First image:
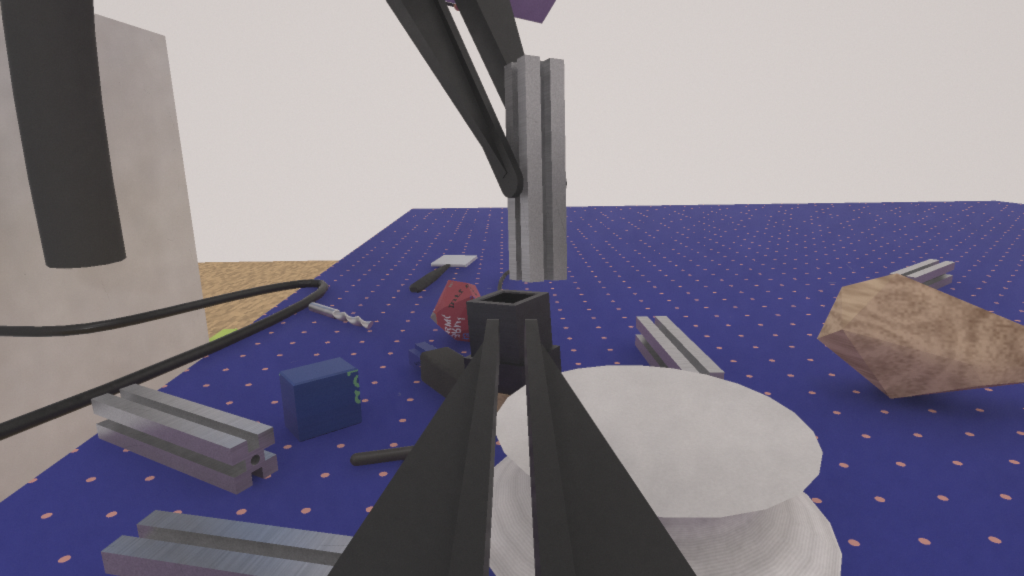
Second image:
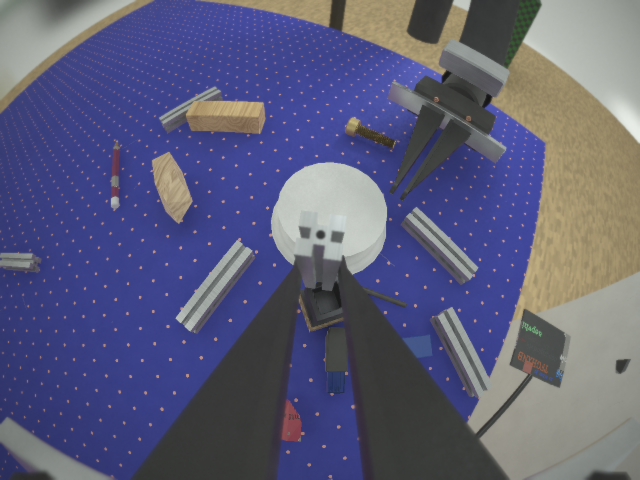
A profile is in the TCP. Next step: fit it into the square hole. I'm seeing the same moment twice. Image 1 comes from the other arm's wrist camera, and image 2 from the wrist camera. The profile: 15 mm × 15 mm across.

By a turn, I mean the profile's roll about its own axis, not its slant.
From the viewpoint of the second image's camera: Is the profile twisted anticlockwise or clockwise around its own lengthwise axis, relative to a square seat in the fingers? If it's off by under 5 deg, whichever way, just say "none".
Clockwise
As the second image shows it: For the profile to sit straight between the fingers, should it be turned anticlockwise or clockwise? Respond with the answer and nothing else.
Anticlockwise
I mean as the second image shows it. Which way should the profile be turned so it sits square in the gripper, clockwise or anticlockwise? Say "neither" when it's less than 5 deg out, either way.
Anticlockwise
